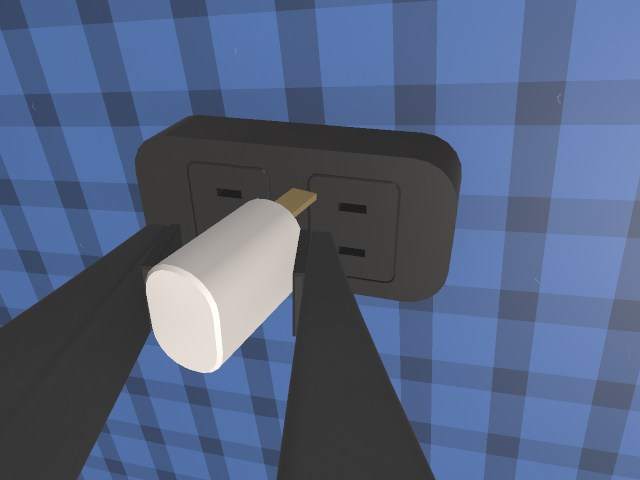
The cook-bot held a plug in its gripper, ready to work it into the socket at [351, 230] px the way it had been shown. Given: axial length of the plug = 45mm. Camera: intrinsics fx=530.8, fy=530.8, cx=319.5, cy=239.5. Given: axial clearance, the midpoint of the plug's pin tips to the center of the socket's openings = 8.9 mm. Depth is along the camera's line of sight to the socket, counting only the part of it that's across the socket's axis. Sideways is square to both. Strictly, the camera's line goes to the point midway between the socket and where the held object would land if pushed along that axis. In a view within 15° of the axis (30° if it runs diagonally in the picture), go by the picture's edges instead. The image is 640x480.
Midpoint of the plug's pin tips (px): [305, 217]
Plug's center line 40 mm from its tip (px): [200, 306]
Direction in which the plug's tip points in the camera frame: [0.45, -0.44, 0.78]
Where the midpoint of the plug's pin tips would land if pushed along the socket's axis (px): [315, 201]
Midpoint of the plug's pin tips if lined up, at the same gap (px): [343, 247]
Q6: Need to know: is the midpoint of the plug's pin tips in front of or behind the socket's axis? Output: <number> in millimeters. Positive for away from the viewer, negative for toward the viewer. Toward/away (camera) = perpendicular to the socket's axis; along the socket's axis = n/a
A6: -1.9
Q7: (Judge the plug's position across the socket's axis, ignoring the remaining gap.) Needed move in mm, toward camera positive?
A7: -1.9 mm
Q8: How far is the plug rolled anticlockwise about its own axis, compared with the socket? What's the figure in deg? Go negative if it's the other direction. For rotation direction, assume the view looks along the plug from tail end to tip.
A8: -2
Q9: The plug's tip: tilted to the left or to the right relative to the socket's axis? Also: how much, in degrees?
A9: Right, 10°
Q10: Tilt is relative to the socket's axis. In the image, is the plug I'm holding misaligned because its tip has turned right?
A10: Yes
